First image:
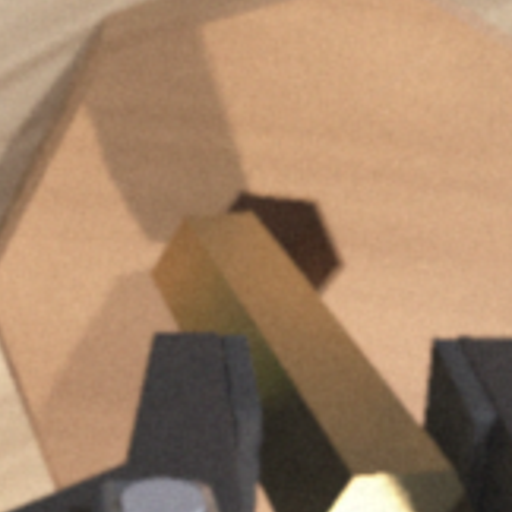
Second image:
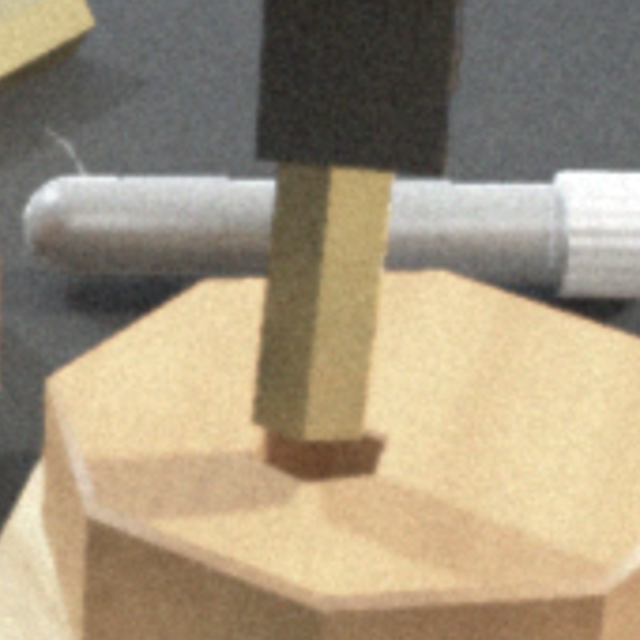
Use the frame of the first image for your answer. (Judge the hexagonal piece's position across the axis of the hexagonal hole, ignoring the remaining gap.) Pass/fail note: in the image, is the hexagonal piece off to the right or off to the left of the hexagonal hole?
Off to the left

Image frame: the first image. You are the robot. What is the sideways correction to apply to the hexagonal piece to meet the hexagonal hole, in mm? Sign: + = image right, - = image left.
+5.7 mm

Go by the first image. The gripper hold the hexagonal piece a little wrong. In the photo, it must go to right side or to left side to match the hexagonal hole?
Right side

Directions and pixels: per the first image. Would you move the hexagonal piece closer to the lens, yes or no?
No

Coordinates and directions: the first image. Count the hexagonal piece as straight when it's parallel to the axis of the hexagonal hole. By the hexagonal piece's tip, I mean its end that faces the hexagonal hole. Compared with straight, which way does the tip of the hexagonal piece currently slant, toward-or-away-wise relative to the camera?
Toward the camera

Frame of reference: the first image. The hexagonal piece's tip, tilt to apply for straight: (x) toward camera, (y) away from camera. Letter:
y

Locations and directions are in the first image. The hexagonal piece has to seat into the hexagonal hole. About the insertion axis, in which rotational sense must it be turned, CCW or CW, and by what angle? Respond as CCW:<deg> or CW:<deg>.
CW:5

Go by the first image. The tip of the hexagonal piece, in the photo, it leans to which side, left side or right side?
left
